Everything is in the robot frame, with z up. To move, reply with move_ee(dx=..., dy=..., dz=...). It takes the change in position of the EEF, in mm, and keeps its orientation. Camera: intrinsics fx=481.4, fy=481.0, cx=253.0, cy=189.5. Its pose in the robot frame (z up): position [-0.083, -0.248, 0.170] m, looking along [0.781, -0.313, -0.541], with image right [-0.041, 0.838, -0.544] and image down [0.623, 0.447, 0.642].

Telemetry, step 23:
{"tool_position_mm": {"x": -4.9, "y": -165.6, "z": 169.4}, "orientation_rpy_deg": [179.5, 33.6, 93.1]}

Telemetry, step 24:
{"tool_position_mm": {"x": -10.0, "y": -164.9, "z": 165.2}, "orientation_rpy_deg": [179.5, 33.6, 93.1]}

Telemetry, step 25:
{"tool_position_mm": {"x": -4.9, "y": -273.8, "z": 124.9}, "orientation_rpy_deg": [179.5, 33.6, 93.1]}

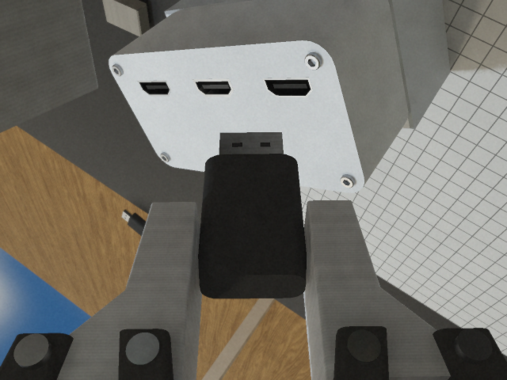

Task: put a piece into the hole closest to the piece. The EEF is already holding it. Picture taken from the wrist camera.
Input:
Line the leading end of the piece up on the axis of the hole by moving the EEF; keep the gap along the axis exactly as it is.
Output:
move_ee(dx=7.0, dy=-6.0, dz=0.0)

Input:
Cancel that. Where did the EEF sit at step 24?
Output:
{"x": -10.0, "y": -164.9, "z": 165.2}
